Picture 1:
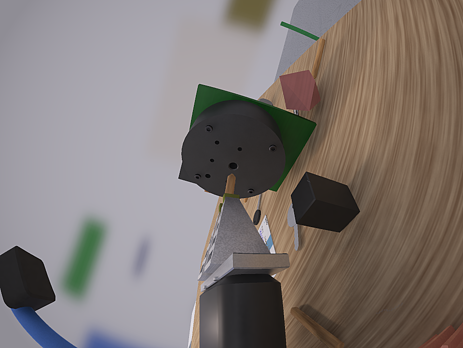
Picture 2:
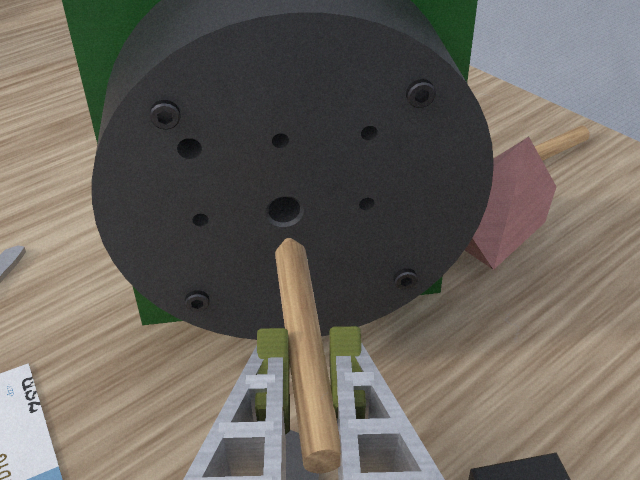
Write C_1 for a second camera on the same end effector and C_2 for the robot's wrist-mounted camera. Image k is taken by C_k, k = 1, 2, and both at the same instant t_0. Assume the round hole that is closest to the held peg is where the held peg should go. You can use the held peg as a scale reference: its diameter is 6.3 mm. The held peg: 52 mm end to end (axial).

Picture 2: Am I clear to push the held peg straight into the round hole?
Yes. It's lined up and straight, so guide it straight in.
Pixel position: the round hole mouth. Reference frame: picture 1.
[233, 166]
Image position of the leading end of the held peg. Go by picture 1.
[232, 174]
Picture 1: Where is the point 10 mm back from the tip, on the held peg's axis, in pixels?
[230, 183]
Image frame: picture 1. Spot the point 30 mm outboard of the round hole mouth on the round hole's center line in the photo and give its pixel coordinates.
[229, 192]
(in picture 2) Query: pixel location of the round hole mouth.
[284, 211]
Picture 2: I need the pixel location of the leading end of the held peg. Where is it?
[288, 241]
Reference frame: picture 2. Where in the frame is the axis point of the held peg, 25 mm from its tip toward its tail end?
[302, 330]
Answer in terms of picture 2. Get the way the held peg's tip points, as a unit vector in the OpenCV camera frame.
[-0.13, -0.64, 0.76]
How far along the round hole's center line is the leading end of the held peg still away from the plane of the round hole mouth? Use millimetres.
10.0 mm
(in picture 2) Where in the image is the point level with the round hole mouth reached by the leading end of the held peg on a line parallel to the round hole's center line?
[283, 212]
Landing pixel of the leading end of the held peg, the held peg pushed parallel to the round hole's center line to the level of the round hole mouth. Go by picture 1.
[233, 166]
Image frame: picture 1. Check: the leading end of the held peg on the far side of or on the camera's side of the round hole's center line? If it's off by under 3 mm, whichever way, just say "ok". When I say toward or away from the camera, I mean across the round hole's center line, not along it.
ok
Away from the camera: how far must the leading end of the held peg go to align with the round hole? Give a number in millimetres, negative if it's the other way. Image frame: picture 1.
-0.2
